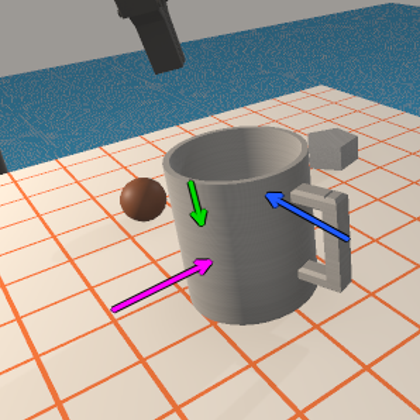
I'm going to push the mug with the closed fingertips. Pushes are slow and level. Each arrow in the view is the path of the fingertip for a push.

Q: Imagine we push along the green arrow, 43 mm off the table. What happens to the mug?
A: It slides, and turns counterclockwise by about 35° (seen from above).
